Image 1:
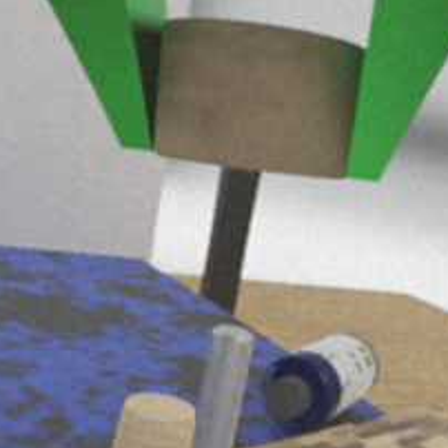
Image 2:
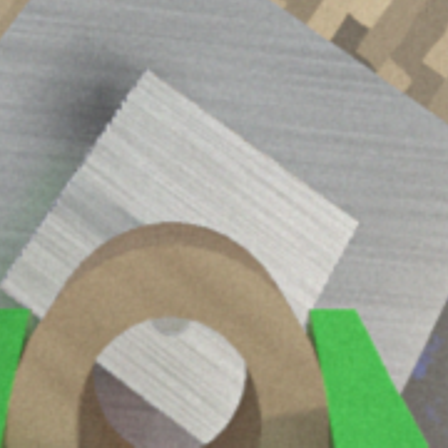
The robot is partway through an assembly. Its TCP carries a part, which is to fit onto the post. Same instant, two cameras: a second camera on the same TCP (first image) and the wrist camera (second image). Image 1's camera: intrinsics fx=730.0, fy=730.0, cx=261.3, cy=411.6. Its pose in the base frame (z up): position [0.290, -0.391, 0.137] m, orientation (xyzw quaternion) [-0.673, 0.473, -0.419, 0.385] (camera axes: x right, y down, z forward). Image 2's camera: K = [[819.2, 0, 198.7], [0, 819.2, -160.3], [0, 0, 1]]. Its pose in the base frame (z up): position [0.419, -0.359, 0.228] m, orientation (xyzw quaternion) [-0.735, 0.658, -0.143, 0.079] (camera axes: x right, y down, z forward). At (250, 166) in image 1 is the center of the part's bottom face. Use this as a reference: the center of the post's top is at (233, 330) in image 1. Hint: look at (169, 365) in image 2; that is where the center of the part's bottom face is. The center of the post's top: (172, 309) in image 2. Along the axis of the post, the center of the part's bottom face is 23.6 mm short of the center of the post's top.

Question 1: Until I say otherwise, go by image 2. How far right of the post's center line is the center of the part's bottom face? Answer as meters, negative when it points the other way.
-0.0021
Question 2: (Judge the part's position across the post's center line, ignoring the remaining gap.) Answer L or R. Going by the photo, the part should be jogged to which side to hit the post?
R
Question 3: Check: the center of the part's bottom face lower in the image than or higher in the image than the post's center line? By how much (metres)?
0.0000 m
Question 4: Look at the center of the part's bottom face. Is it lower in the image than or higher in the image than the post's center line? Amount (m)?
0.0000 m
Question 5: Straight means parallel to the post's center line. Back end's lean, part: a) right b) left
b
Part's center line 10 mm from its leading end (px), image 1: (259, 89)
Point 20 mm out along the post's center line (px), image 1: (260, 195)
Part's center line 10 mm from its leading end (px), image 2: (169, 398)
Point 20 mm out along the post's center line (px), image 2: (186, 354)
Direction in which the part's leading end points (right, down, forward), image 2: [-0.03, 0.31, 0.95]
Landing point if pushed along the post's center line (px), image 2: (156, 310)
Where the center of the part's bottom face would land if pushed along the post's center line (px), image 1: (220, 327)
